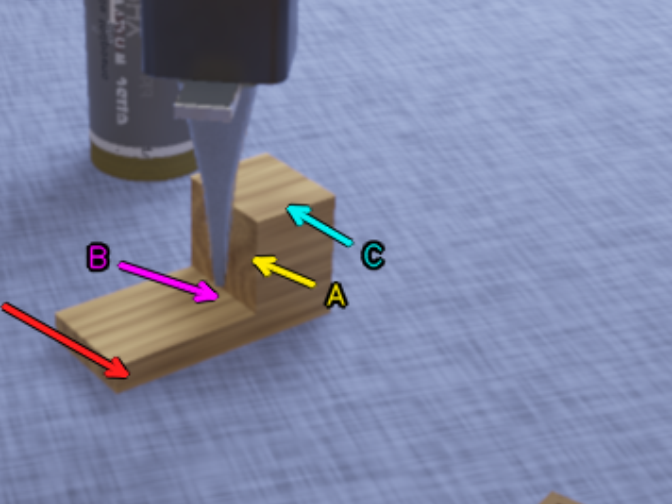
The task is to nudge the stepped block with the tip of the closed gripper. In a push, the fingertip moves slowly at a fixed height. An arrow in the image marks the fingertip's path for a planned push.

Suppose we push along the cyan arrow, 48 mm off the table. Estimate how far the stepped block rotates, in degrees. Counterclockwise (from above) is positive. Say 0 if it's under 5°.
20
